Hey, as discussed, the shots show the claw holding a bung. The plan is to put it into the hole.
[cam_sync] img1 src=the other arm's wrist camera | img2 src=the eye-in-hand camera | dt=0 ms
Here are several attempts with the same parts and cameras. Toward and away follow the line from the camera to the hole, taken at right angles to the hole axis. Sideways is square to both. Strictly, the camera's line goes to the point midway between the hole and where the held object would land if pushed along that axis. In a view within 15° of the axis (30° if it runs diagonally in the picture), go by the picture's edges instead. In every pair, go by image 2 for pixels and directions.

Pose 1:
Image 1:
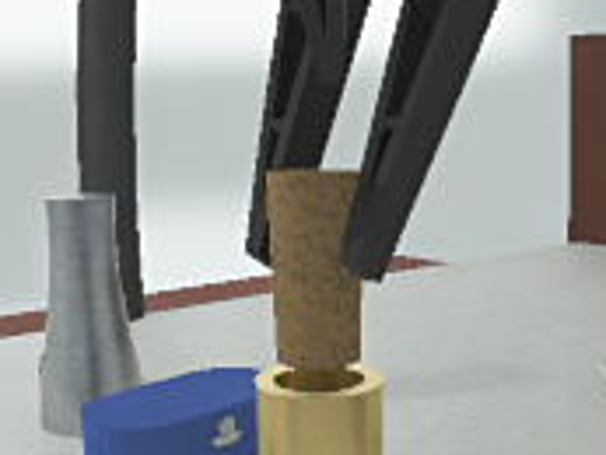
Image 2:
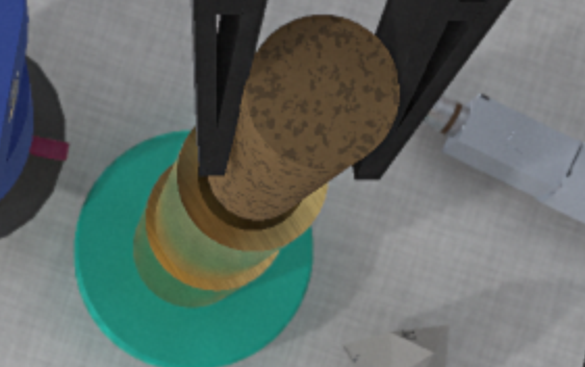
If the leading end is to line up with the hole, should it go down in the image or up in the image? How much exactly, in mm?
0.0 mm

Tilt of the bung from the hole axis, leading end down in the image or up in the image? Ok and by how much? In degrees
0°

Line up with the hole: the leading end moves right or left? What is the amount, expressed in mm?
0.0 mm

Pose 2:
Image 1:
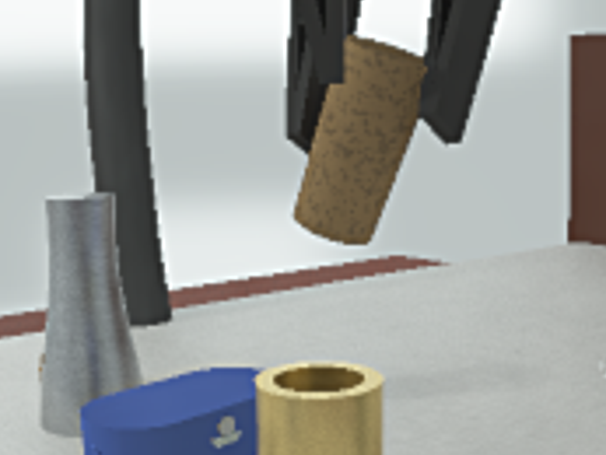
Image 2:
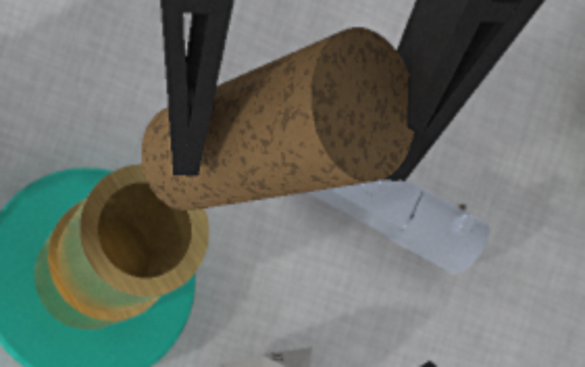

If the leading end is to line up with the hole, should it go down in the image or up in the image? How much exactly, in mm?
6.1 mm down

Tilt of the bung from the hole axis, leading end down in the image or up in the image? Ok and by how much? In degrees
2° up

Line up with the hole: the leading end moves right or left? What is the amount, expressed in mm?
0.2 mm right

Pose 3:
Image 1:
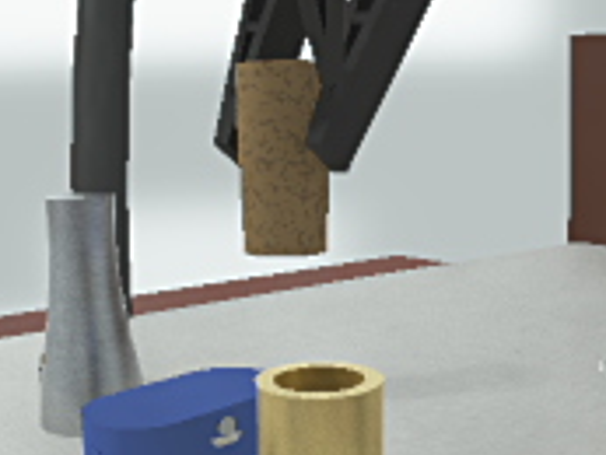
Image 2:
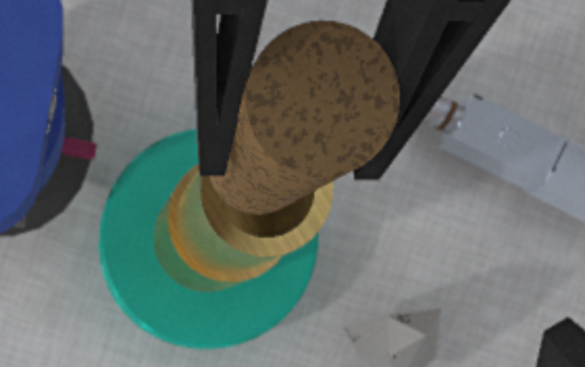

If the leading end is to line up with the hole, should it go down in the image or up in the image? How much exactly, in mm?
0.3 mm up

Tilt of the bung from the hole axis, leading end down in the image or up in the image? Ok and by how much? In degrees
0°

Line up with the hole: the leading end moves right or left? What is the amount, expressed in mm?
6.7 mm right

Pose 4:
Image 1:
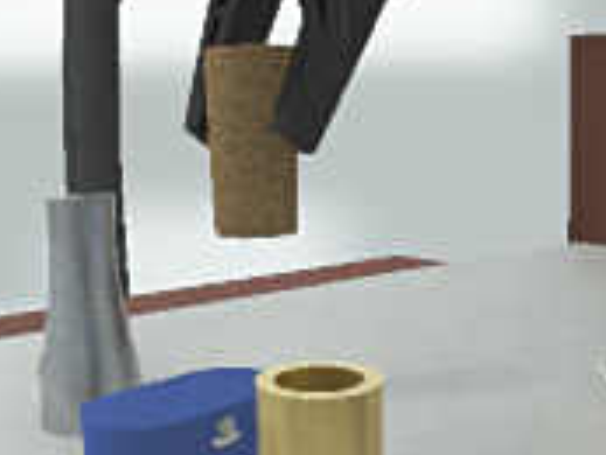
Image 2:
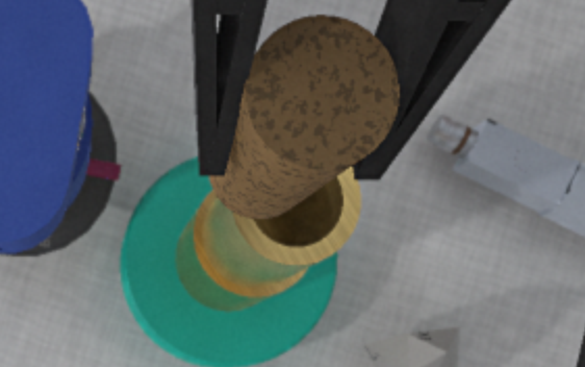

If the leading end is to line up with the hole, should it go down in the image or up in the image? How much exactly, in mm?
1.1 mm up

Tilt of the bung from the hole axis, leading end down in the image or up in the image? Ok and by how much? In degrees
0°

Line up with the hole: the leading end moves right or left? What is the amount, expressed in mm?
12.9 mm right

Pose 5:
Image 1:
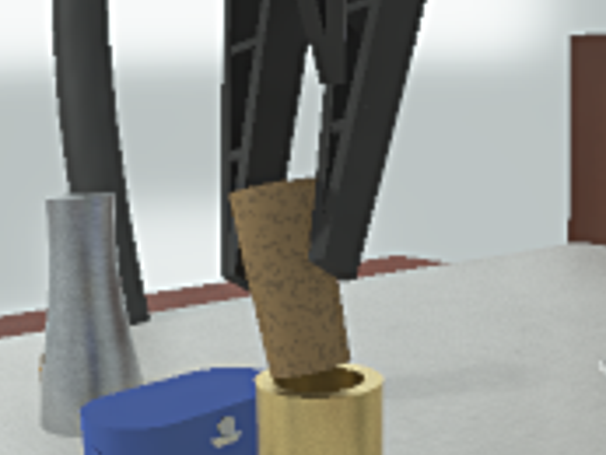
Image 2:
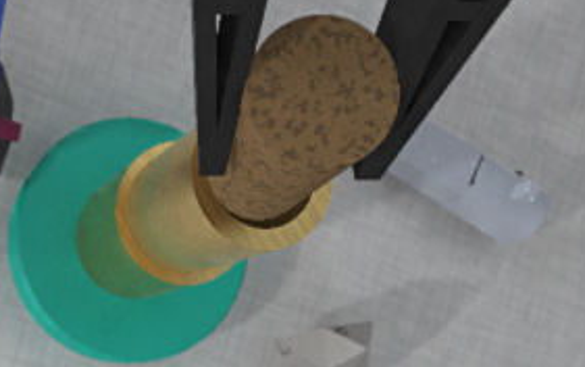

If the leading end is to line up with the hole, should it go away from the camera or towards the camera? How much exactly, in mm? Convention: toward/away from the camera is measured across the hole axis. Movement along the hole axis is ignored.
1.6 mm away

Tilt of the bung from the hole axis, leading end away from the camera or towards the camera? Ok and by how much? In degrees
11° away

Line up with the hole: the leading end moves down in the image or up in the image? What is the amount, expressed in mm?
1.0 mm down
